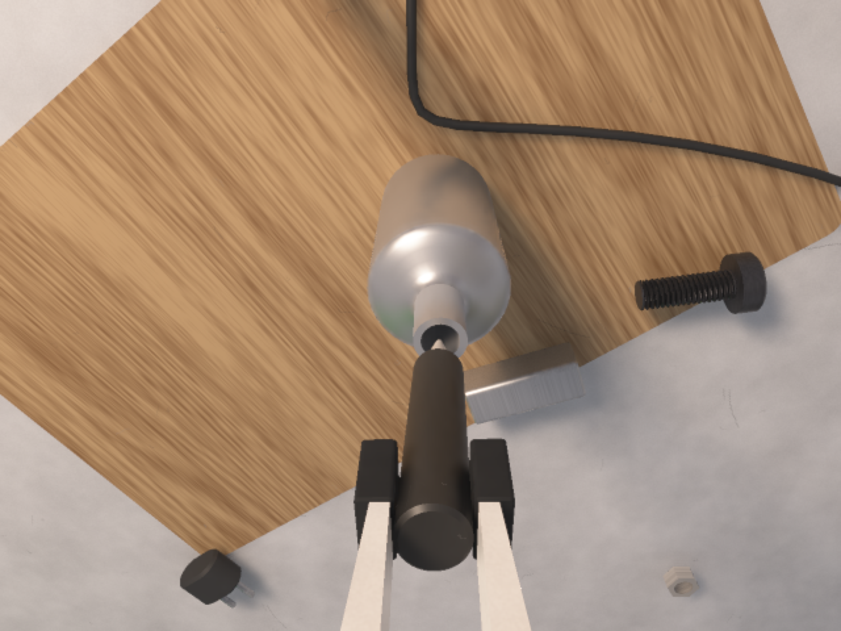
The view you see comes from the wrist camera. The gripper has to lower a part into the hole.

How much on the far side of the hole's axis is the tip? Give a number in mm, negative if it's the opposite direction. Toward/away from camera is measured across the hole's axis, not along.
0.3

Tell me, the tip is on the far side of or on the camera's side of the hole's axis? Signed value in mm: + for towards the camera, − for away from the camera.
-0.3

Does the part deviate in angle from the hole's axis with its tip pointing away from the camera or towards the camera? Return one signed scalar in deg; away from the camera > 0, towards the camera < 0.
11.2

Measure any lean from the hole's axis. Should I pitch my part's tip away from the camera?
No.

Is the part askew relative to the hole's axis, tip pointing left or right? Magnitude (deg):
right, 1.1°

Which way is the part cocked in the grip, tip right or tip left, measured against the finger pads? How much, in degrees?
right, 1.3°
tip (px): (439, 342)
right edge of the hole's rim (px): (460, 340)
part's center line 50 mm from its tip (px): (437, 411)
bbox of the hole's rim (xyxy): [420, 324, 460, 357]
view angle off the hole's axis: 31.9°
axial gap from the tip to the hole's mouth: 0.4 mm
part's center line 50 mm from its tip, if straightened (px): (441, 442)
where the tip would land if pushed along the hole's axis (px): (439, 342)
